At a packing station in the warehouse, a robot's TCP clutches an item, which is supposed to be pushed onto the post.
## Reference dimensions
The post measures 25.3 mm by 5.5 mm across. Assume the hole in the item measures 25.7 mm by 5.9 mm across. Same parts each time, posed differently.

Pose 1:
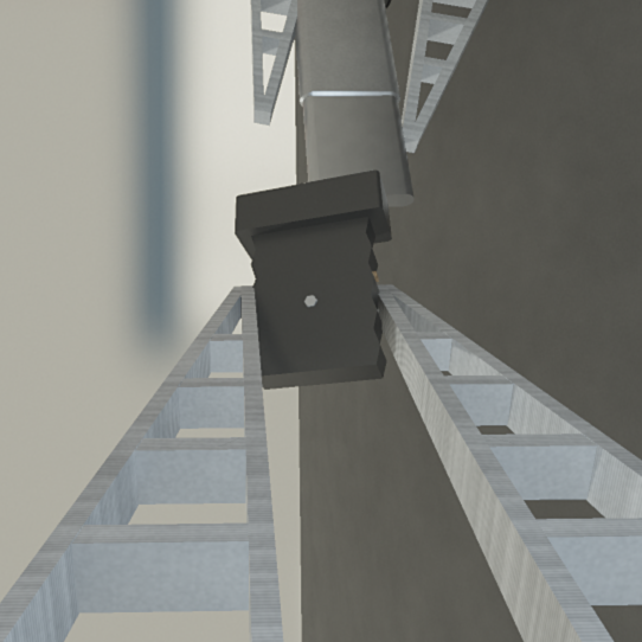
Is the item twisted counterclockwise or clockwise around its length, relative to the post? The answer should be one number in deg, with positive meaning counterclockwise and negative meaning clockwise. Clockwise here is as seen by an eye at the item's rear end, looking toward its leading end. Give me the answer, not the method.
+19
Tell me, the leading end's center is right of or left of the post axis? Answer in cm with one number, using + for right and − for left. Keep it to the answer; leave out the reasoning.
-1.2
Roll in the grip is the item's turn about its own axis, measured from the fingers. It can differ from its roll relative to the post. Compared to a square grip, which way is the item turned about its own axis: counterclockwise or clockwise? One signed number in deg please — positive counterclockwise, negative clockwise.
+19
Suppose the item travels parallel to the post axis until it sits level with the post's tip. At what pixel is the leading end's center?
(311,196)

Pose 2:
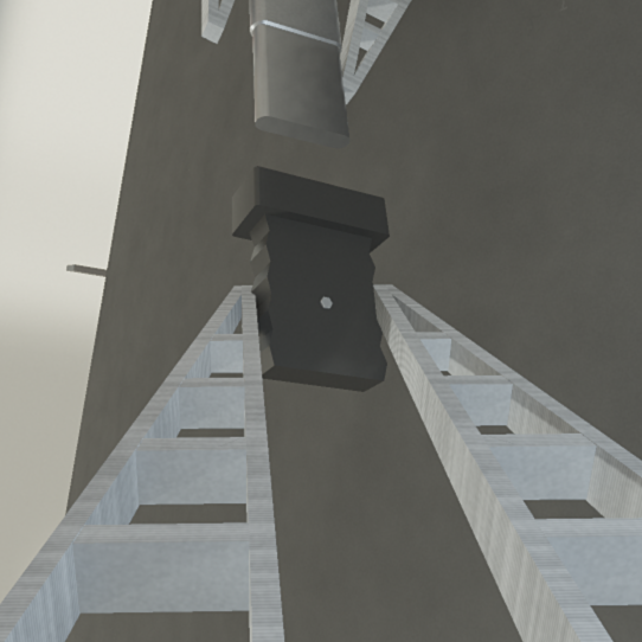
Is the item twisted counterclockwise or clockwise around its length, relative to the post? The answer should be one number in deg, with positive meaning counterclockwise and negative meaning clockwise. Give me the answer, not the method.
-2
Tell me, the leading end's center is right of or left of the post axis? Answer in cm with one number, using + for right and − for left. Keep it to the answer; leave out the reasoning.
0.0
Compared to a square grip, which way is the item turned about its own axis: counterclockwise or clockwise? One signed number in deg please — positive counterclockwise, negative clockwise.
-23
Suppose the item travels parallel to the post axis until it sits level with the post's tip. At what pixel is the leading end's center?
(304,139)

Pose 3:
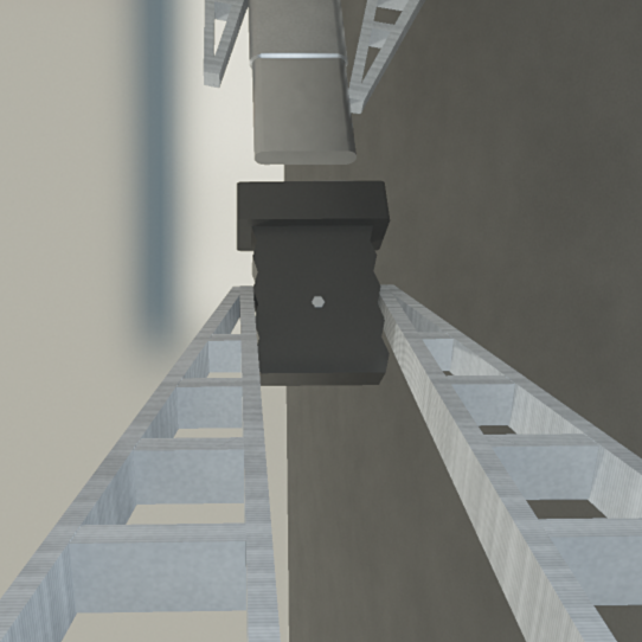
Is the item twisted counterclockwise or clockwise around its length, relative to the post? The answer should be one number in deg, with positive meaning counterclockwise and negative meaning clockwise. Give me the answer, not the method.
0
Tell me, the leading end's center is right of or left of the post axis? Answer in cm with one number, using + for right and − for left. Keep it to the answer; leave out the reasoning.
0.0
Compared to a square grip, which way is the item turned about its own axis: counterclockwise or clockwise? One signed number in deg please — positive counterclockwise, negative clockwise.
0
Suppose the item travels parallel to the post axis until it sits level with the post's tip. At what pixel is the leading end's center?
(305,158)

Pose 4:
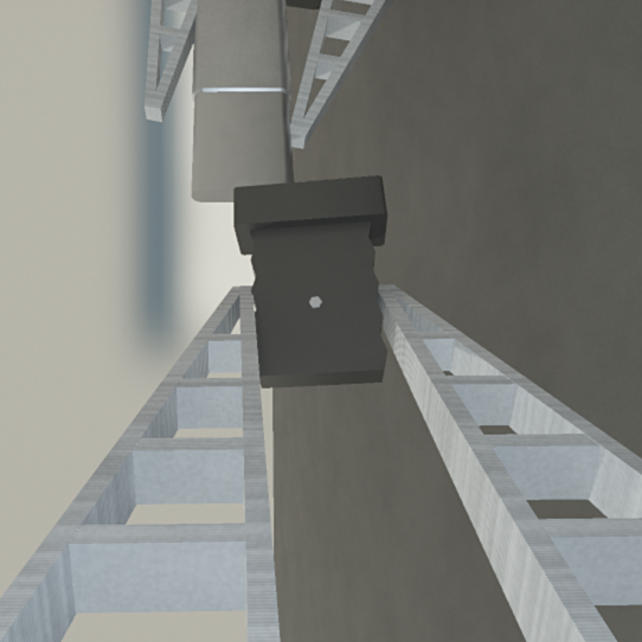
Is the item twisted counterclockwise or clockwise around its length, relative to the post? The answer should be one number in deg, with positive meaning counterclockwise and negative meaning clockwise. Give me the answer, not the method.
+7
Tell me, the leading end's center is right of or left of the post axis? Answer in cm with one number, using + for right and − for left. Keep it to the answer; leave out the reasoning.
+1.6
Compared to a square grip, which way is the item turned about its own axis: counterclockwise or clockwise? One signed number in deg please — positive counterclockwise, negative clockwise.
+7
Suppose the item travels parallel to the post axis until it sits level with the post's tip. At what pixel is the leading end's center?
(307,187)

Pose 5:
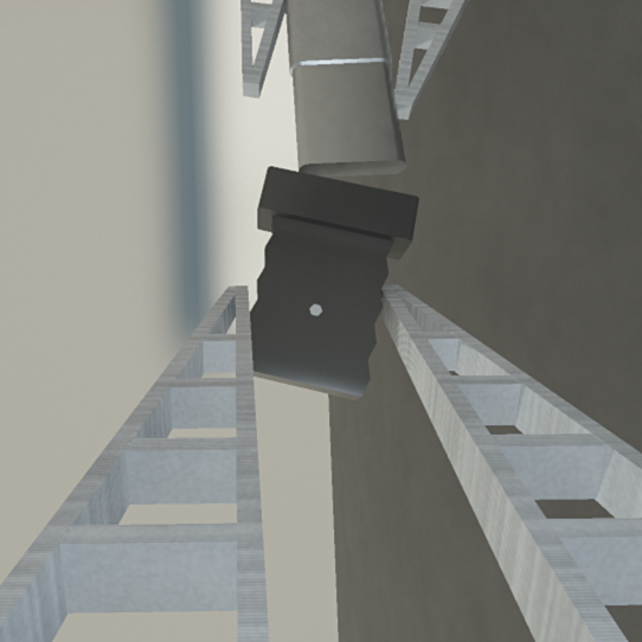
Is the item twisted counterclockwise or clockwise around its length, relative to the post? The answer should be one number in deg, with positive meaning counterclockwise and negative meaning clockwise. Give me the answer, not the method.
-3
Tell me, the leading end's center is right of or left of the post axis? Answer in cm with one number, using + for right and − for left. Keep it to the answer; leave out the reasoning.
-0.3
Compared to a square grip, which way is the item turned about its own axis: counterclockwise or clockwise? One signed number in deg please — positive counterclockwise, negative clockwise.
+1
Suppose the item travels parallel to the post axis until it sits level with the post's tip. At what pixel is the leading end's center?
(337,169)

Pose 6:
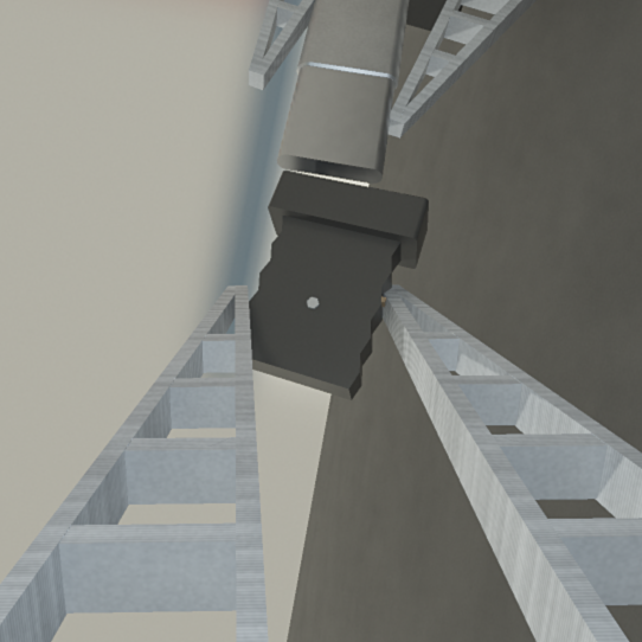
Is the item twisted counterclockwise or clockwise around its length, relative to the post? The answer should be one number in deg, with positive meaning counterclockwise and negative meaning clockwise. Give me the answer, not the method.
+10
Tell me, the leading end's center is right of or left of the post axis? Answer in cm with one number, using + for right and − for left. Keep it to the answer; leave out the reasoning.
+0.7
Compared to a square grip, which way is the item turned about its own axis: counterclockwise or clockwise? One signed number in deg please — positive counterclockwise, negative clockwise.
+13
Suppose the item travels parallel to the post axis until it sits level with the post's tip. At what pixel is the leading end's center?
(358,179)
